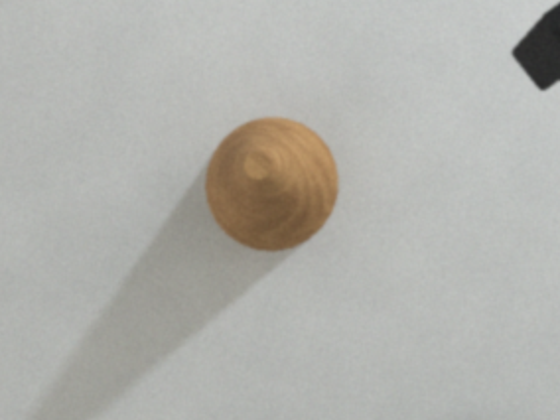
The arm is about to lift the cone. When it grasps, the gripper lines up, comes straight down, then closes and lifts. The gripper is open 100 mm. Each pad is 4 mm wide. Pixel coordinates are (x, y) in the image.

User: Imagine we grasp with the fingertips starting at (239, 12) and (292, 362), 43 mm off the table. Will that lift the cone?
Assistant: Yes
